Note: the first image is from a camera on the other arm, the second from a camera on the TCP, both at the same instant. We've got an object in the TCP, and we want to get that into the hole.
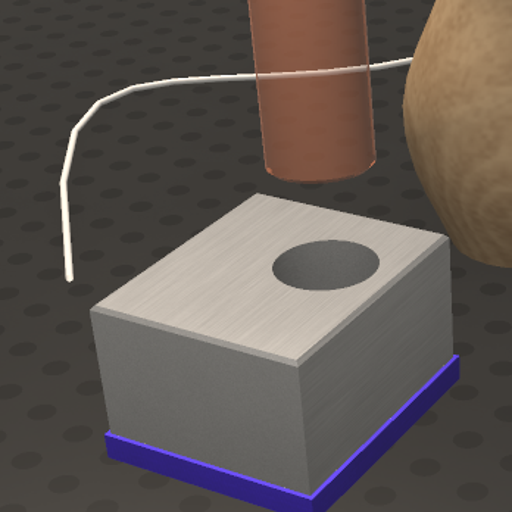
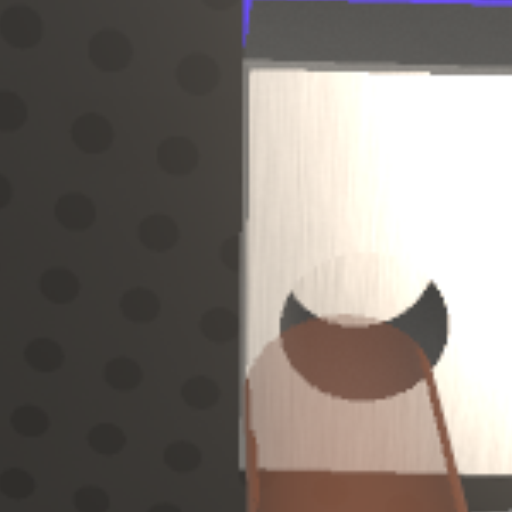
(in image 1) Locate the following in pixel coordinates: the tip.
[321, 166]

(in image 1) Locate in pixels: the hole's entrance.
[326, 264]

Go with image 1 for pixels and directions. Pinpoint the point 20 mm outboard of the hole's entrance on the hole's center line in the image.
[319, 178]

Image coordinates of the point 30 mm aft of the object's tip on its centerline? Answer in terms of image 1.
[308, 18]

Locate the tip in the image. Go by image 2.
[338, 391]

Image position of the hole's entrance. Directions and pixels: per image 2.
[364, 328]

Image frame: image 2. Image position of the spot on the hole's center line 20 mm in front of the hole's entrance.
[371, 405]

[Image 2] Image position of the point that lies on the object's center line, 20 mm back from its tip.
[354, 501]

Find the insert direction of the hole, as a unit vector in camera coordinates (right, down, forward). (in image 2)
[0.01, -0.47, 0.88]

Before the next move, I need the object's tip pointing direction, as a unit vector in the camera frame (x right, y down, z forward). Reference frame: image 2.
[-0.05, -0.54, 0.84]

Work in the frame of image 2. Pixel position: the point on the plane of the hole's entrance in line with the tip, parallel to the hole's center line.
[334, 293]

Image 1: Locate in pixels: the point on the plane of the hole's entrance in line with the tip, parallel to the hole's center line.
[329, 279]

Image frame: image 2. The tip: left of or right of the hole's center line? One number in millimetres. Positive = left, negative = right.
4

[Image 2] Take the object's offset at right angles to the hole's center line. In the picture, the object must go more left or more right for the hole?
More right

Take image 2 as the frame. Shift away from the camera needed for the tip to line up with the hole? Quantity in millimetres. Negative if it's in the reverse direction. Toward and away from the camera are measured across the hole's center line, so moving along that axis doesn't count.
6

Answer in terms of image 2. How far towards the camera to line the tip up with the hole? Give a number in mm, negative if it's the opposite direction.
-6

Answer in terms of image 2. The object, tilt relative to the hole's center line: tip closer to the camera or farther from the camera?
Closer

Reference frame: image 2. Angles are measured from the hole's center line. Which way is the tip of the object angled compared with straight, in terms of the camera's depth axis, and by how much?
Toward the camera, 5°

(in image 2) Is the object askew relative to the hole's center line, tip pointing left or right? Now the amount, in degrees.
Left, 3 degrees

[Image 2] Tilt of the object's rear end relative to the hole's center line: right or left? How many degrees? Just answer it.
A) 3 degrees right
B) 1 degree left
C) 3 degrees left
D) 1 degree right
A
